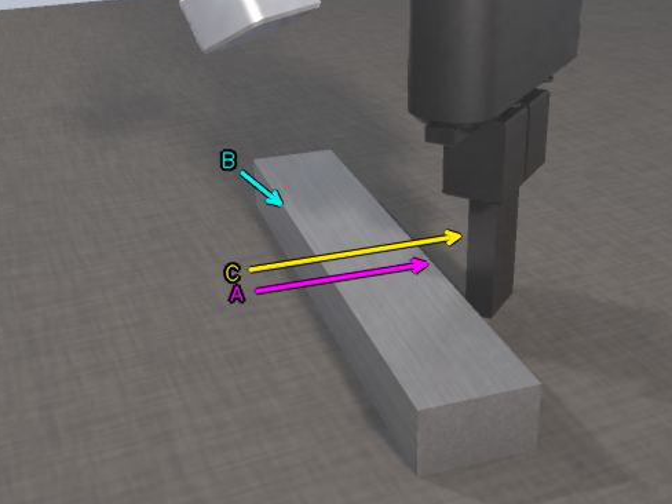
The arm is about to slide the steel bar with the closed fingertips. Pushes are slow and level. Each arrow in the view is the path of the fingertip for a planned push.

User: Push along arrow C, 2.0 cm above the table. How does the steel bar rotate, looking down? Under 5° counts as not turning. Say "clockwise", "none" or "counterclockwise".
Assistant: clockwise
